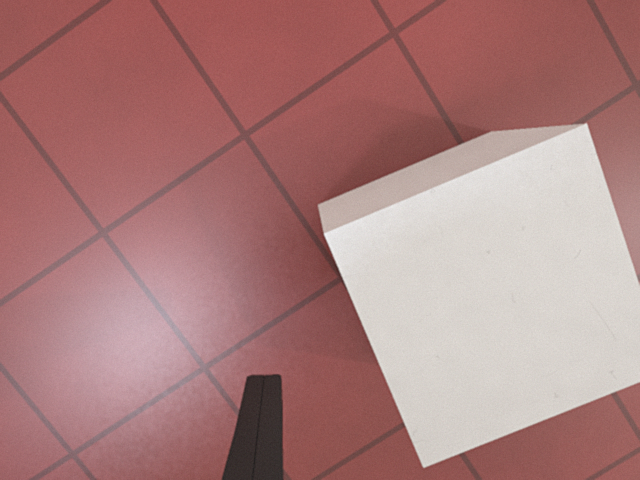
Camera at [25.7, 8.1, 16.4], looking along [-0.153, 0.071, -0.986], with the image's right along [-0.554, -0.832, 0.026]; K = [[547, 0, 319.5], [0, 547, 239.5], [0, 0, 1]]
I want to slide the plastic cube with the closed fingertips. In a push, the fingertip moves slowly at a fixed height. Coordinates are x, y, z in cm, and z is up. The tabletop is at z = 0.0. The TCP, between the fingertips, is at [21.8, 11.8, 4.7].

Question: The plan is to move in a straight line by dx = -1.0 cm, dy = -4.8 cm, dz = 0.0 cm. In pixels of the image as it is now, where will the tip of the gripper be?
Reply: [467, 304]

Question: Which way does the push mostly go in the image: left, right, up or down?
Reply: right

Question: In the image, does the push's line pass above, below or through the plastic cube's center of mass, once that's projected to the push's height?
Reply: Through it

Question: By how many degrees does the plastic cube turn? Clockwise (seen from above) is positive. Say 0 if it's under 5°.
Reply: 0

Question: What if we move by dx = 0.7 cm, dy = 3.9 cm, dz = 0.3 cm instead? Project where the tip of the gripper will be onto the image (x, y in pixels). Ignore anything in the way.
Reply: [104, 457]

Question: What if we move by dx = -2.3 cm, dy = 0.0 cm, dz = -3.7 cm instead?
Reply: [318, 392]
